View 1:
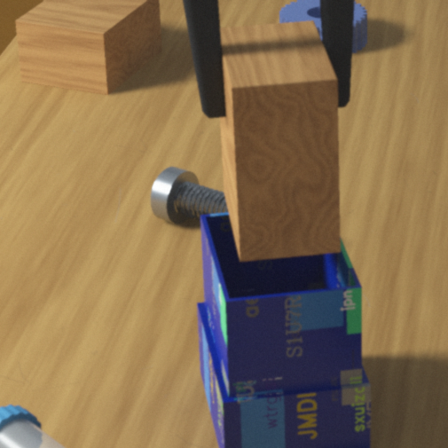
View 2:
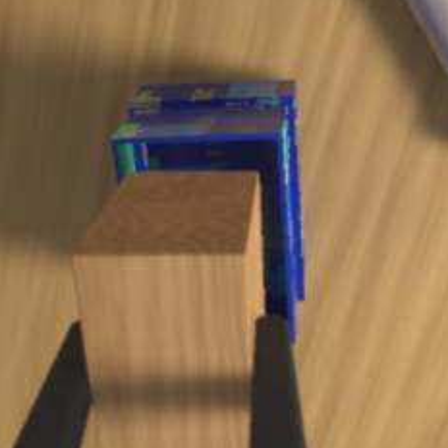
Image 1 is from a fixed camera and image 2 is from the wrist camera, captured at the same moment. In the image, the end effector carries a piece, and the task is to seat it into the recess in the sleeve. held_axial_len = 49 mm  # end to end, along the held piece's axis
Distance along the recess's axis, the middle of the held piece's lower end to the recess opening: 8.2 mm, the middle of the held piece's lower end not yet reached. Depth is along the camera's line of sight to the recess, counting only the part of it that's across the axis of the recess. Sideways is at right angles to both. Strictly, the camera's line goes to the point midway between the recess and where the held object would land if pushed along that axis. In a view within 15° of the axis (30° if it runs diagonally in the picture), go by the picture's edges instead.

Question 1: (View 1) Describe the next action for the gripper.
Twist the piece 2 degrees anticlockwise, as seen from its rear end. Then guide it straight in.
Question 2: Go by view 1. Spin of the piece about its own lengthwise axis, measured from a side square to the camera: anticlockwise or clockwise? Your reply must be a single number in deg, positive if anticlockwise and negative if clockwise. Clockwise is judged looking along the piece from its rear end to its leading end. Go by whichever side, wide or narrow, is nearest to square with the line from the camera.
7
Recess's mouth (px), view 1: (278, 249)
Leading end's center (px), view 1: (280, 221)
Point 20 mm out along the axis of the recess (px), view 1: (276, 183)
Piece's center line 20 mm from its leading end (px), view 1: (278, 155)
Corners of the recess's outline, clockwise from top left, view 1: (205, 216), (322, 205), (356, 285), (229, 298)
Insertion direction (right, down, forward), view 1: [0.02, 0.88, 0.48]
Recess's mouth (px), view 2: (208, 247)
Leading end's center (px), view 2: (200, 263)
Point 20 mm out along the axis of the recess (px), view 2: (198, 281)
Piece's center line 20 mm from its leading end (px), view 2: (190, 300)
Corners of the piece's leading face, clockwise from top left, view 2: (128, 171), (258, 171), (265, 345), (147, 347)
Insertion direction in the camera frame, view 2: [-0.03, -0.46, 0.89]
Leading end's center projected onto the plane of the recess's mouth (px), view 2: (204, 250)
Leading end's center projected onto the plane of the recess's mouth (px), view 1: (281, 248)
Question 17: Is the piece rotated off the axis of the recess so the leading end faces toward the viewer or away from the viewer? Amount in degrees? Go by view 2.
1 degree away
